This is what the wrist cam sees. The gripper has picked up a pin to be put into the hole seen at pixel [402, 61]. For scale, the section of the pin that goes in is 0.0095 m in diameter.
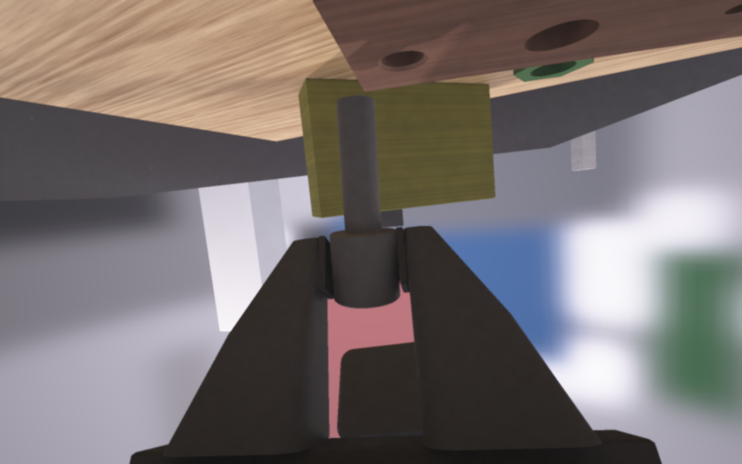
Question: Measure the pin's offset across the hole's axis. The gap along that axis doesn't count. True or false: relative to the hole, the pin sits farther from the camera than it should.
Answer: True
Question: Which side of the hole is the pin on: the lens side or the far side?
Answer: the far side
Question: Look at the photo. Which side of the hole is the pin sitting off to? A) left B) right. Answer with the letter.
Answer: A
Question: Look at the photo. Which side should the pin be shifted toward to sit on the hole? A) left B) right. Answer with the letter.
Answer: B
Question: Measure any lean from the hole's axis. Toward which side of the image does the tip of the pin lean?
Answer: Right
